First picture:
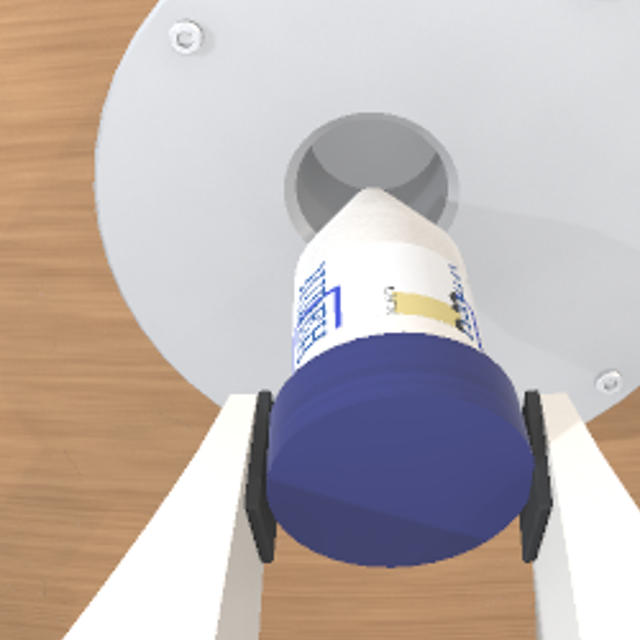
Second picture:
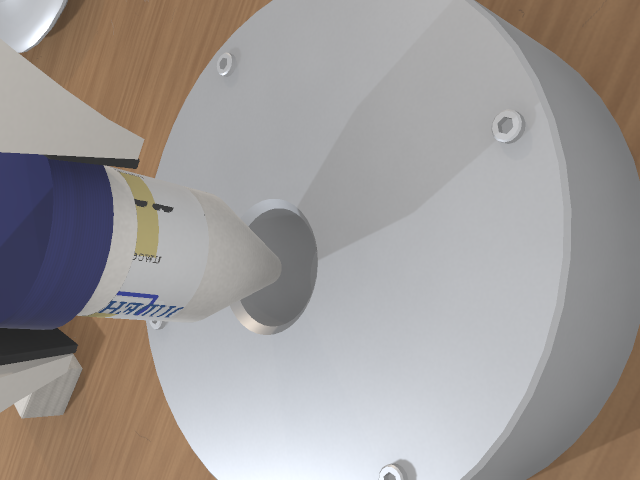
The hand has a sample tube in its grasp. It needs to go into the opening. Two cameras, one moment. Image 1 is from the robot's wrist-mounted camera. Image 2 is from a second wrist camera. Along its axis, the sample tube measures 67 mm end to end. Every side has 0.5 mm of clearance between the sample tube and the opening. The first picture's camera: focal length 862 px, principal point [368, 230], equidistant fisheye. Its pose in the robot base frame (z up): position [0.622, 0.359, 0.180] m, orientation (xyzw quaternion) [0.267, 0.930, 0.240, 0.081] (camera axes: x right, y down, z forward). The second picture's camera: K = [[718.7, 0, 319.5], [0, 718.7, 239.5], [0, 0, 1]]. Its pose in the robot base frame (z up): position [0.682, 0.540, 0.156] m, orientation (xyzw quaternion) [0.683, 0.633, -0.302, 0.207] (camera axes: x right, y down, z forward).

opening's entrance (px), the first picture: [371, 194]
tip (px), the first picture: [372, 203]
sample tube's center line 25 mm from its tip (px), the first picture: [380, 285]
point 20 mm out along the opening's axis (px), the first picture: [369, 250]
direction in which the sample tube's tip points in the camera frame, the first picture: [-0.05, -0.54, 0.84]
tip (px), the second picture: [270, 269]
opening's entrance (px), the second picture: [267, 266]
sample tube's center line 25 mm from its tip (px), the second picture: [190, 256]
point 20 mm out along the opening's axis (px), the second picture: [200, 259]
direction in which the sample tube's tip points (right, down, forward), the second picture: [0.60, 0.14, 0.78]
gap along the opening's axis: 0 mm
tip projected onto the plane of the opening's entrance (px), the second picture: [271, 269]
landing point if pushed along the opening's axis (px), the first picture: [372, 202]
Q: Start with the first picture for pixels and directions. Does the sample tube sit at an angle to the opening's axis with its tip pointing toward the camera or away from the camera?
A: toward
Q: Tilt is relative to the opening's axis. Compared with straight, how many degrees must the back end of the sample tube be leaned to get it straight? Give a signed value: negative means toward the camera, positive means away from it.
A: -3°
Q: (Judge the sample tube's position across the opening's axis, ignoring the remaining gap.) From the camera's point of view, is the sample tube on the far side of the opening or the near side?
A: The far side
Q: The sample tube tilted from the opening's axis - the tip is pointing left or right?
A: left
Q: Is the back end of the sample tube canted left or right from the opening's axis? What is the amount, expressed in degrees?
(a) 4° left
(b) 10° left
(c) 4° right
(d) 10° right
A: c
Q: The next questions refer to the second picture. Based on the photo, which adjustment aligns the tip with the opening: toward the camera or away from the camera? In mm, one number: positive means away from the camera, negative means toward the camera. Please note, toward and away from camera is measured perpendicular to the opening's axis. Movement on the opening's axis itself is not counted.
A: 2
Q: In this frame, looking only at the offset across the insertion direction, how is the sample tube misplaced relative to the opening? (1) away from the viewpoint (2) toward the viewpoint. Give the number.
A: 2
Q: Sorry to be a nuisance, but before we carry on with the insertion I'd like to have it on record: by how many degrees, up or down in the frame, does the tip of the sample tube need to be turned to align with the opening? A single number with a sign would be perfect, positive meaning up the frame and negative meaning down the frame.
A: +2°
